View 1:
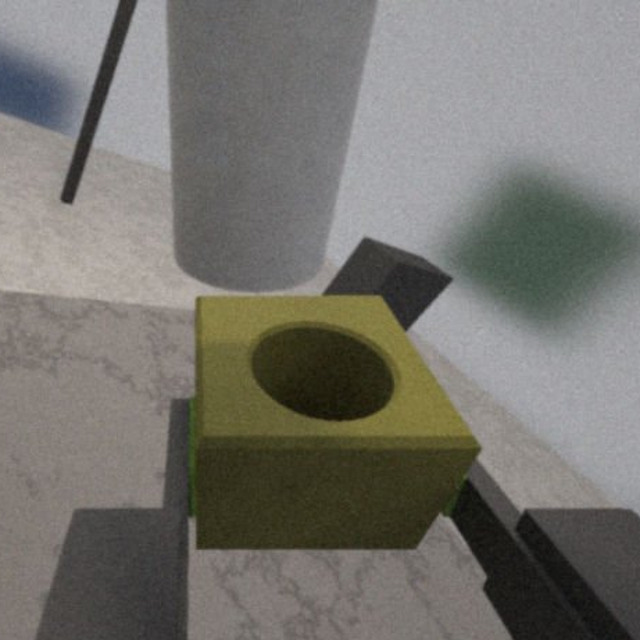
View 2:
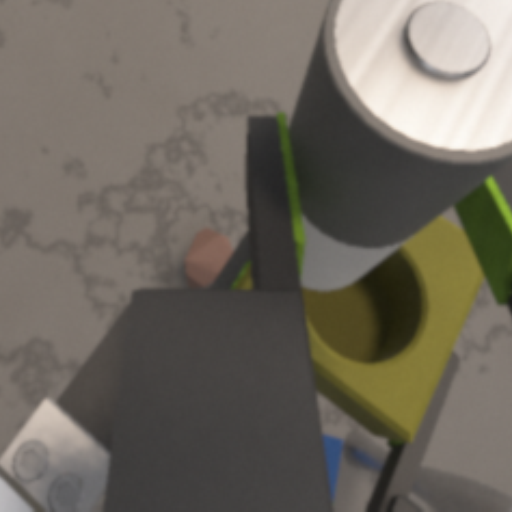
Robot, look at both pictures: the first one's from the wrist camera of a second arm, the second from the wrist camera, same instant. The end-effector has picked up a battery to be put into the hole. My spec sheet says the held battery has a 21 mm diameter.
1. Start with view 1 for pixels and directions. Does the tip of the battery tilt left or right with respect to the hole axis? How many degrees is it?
0.0°
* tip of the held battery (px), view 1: (247, 256)
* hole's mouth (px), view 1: (321, 364)
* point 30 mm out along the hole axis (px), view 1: (364, 187)
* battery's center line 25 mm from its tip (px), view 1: (265, 42)
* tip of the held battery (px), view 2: (318, 226)
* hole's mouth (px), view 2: (363, 294)
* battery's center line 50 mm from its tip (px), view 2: (387, 126)
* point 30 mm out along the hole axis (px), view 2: (403, 268)
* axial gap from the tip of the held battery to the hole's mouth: 20.2 mm
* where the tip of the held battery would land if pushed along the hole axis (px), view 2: (303, 248)
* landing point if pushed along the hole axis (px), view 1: (238, 362)
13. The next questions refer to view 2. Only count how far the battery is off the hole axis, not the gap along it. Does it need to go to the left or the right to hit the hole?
right
